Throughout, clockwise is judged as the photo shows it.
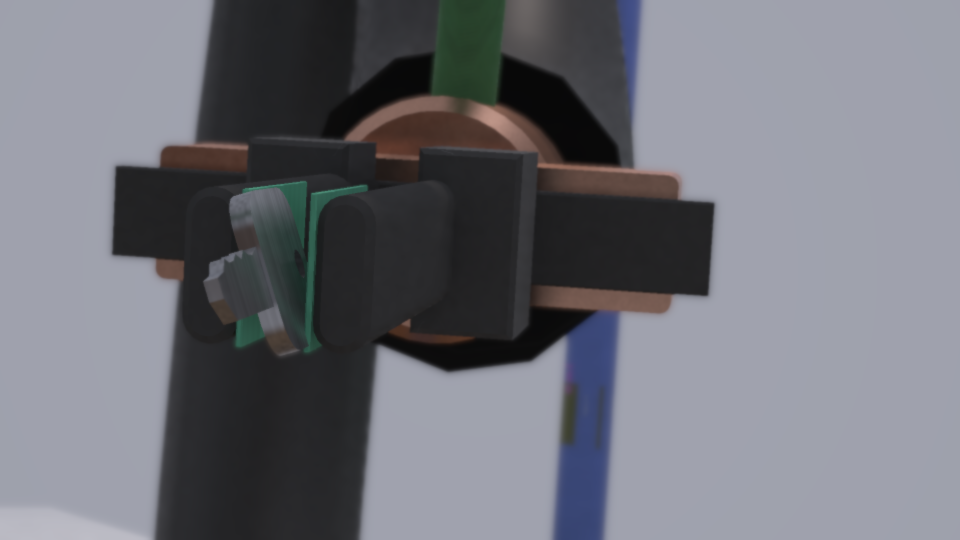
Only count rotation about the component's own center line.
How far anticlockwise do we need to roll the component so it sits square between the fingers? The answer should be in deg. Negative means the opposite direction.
-20
